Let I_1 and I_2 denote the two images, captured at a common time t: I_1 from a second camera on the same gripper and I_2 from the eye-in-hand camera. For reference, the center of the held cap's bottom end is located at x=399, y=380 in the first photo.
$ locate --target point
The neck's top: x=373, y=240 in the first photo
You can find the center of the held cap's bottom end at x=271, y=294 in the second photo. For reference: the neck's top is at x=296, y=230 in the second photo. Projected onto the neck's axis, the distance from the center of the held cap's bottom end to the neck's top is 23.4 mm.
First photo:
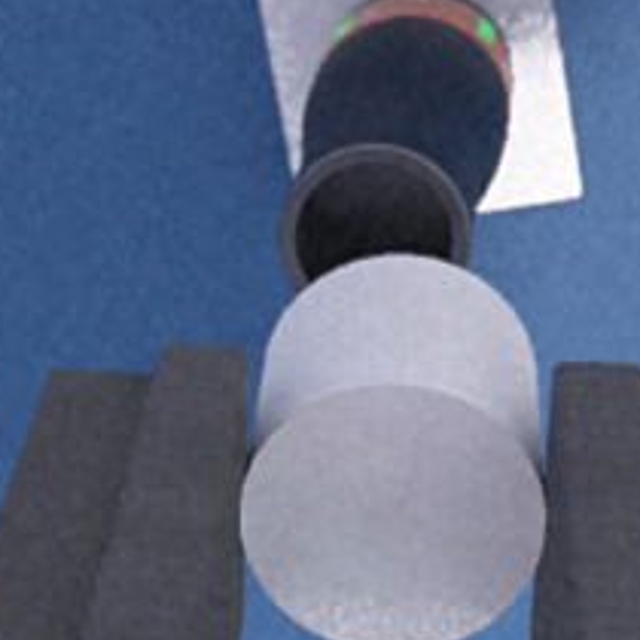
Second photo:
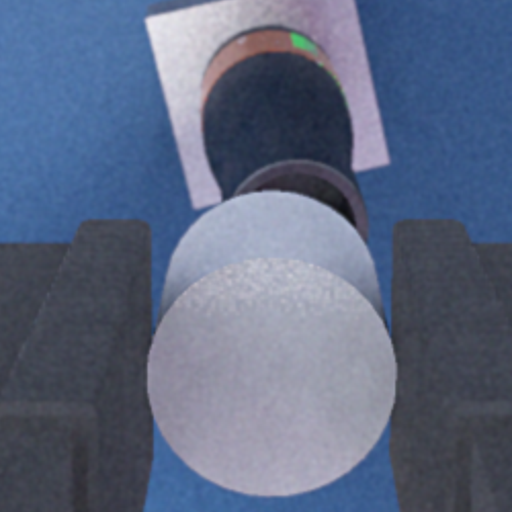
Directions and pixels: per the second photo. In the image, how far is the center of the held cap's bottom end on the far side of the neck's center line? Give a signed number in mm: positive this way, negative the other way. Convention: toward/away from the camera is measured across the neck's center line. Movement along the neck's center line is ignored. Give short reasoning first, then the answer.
The second photo: leading end at x=271, y=294, neck at x=296, y=230
The first photo: leading end at x=399, y=380, neck at x=373, y=240
Let g be the gap along the axis, d the offset away from the second photo's camera, and s the offset to the right in the second photo
s ≈ -3.4 mm
In the second photo it looks 5.1 mm out along the axis: 0.36 g + 0.93 d + 0.03 s = 5.1
In the first photo it looks 8.9 mm out along the axis: 0.3 g - 0.89 d + 0.35 s = 8.9
Solving: g = 23.4 mm, d = -3.5 mm
So: -3.5
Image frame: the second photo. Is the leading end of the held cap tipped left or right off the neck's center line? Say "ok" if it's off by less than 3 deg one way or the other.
ok
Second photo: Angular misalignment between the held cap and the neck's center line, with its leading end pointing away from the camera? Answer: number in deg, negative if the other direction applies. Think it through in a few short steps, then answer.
Leading end at x=271, y=294
20 mm back along its center line: x=271, y=376
If it were straight, that would be at x=285, y=396
The difference has a component of 22.3 px towards the camera
At about 12.02 px/mm, that's 22.3 / 12.02 = 1.9 mm
Its tail end leans asin(1.9 / 20) = 5° that way, so its leading end points away from the camera
So: +5
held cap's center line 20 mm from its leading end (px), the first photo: x=391, y=518
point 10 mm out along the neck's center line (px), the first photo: x=362, y=279
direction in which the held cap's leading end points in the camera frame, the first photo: [0.12, -0.49, 0.87]
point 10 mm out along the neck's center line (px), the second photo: x=303, y=266
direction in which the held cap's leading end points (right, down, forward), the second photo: [0.00, -0.16, 0.99]
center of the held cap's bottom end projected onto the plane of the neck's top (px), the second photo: x=259, y=205
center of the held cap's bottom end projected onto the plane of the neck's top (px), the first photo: x=420, y=277
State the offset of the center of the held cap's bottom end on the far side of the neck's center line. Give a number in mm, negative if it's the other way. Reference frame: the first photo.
+2.1
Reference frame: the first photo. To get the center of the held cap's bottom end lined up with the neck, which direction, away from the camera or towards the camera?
towards
